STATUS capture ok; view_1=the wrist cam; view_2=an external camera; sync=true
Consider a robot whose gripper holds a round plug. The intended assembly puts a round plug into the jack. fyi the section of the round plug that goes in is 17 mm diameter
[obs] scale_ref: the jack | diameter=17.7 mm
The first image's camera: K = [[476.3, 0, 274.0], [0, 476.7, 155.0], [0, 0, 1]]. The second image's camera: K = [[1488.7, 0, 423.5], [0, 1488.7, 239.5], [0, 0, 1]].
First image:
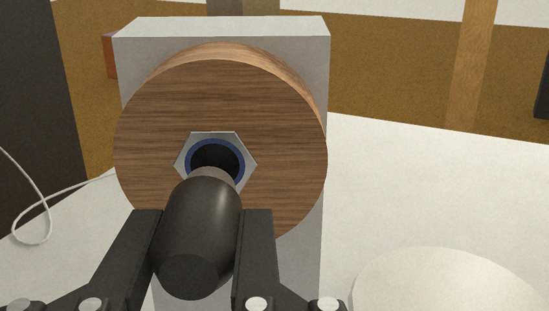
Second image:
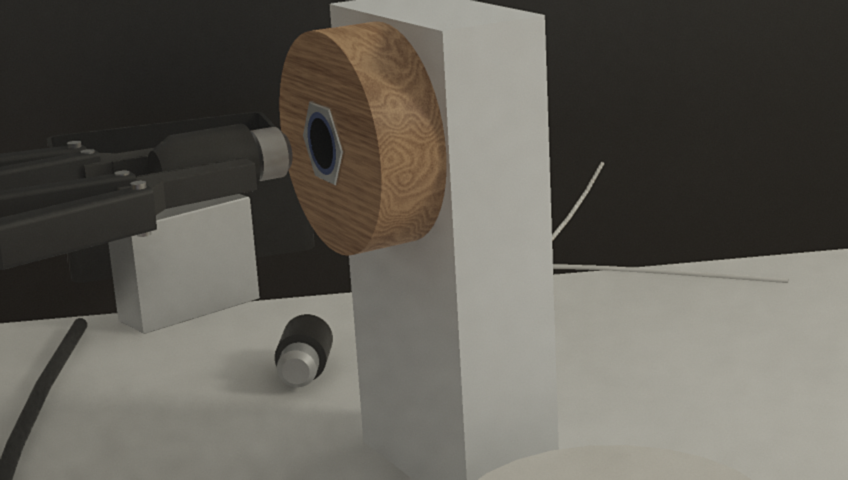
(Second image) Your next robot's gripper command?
It's lined up and straight, so guide it straight in.
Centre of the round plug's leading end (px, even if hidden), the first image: (210, 185)
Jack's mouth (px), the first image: (214, 165)
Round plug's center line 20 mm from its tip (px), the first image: (202, 219)
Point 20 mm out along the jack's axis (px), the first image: (208, 195)
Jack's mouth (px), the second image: (321, 143)
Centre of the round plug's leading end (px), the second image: (285, 150)
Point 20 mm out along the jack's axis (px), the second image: (267, 153)
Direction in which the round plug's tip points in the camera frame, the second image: [0.87, -0.19, 0.46]
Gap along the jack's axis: 13.6 mm
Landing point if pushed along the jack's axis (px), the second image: (321, 143)
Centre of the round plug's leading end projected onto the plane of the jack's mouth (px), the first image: (215, 165)
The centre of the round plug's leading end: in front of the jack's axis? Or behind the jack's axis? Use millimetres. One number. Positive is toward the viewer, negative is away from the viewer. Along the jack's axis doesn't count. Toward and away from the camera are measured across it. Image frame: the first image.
-0.1
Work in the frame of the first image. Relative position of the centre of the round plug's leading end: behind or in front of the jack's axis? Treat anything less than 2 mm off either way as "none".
none
